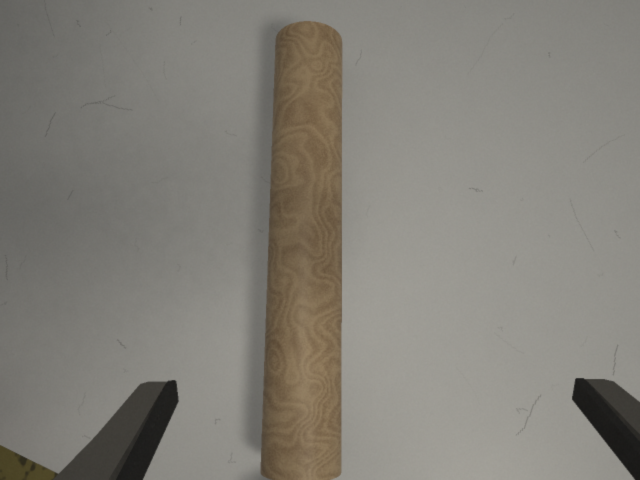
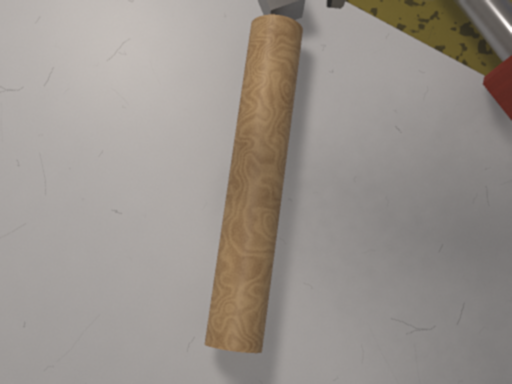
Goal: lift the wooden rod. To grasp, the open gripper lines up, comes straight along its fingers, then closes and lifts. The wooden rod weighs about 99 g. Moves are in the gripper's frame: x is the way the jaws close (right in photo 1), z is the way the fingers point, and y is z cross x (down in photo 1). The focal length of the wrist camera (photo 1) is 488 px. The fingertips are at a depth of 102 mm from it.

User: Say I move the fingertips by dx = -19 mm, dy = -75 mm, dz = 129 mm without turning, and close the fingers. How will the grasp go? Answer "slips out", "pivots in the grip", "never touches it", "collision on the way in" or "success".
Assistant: never touches it

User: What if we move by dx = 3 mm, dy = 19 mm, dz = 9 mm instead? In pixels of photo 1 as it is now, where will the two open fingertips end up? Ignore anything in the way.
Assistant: (208, 435) and (553, 433)

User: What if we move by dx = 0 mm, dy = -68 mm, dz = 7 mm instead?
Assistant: (152, 44) and (607, 38)

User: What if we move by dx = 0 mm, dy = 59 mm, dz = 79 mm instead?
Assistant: (248, 398) and (454, 397)

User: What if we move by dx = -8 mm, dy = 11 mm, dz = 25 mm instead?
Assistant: (177, 369) and (487, 367)
